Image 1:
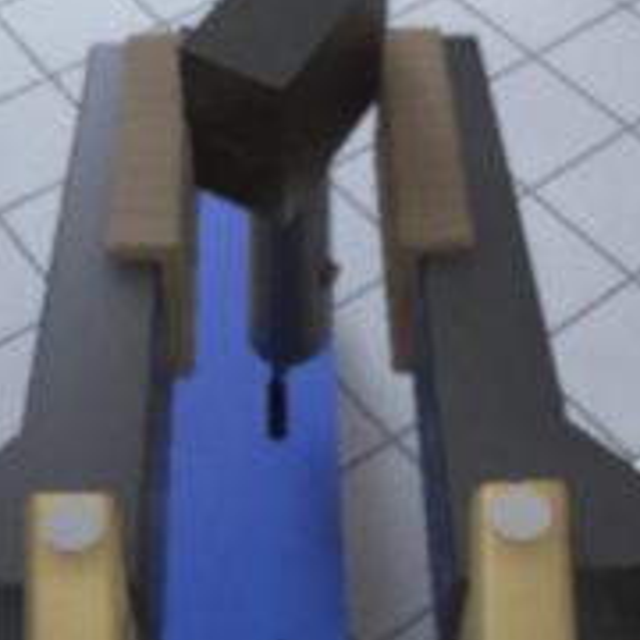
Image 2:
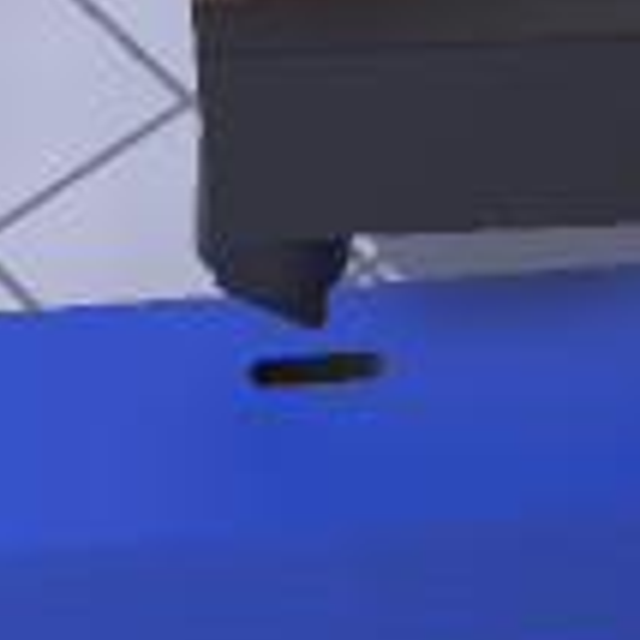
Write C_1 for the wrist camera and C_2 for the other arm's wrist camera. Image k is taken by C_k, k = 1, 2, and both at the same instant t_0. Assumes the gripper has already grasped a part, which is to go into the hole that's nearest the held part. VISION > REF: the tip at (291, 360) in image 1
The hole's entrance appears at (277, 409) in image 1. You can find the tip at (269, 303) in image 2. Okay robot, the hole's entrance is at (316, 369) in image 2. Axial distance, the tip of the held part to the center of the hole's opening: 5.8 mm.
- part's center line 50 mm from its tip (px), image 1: (288, 71)
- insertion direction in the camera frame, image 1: [0.01, 0.78, 0.63]
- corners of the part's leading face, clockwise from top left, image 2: (223, 275), (324, 318), (316, 331), (215, 288)
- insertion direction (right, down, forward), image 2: [0.01, 0.47, 0.88]
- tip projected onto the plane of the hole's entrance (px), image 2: (272, 351)
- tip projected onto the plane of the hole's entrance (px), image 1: (291, 388)
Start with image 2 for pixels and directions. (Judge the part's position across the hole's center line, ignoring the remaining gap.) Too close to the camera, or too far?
Too far.
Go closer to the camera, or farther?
Closer.
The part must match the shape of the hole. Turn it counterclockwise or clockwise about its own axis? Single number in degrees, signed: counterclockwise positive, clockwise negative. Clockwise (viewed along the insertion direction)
+31
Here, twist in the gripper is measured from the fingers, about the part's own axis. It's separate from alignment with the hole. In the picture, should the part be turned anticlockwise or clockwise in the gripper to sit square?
anticlockwise
